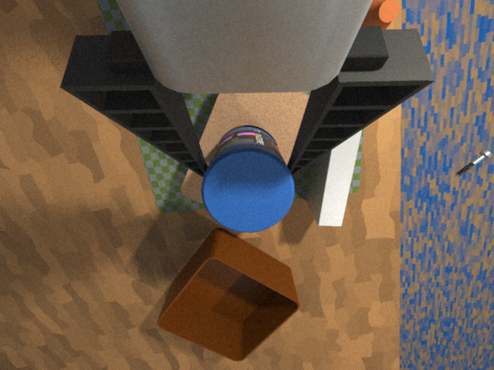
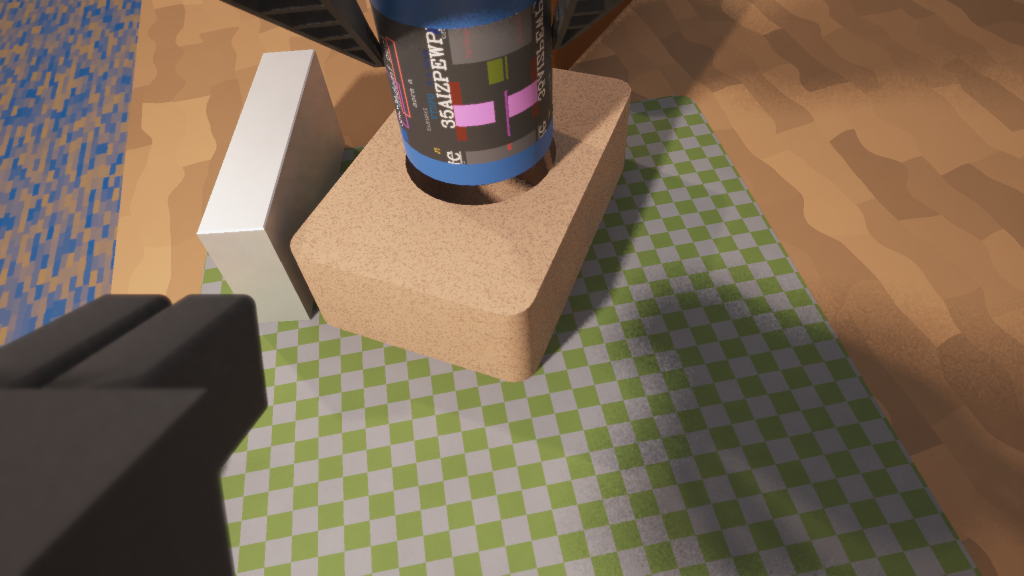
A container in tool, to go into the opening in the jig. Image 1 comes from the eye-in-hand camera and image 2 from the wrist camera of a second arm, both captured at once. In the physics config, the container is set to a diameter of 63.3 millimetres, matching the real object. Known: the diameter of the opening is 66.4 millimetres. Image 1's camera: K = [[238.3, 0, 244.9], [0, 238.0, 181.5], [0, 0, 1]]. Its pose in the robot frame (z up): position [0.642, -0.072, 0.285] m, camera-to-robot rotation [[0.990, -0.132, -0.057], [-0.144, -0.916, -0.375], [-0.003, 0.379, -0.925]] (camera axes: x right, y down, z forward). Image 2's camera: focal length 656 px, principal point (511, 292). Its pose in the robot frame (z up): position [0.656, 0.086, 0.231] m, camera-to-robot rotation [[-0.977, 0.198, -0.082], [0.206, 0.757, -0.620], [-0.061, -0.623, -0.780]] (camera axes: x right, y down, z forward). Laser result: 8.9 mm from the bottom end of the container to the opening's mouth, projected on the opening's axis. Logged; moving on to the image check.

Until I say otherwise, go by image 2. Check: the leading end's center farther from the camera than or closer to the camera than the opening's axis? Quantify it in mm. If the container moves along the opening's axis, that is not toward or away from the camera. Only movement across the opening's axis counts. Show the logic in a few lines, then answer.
Image 2: leading end at (478, 138), opening at (480, 152)
Image 1: leading end at (247, 158), opening at (247, 157)
Let g be the gap along the axis, d the offset away from image 2's camera, and s the offset to the right in image 2
s ≈ 0.0 mm
In image 2 it looks 6.0 mm out along the axis: 0.78 g + 0.63 d = 6.0
In image 1 it looks 1.2 mm out along the axis: 0.28 g + 0.96 d + 0.03 s = 1.2
Solving: g = 8.7 mm, d = -1.3 mm
Answer: closer, 1.3 mm
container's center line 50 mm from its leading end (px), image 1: (247, 176)
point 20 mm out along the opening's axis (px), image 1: (247, 163)
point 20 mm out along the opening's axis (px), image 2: (475, 114)
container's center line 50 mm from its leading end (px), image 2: (465, 28)
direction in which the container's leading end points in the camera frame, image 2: [0.06, 0.62, 0.78]
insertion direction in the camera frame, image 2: [0.06, 0.62, 0.78]
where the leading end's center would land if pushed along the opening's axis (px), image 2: (480, 154)
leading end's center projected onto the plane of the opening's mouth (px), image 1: (247, 156)

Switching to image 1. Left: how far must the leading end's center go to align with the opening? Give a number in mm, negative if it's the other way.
-0.1
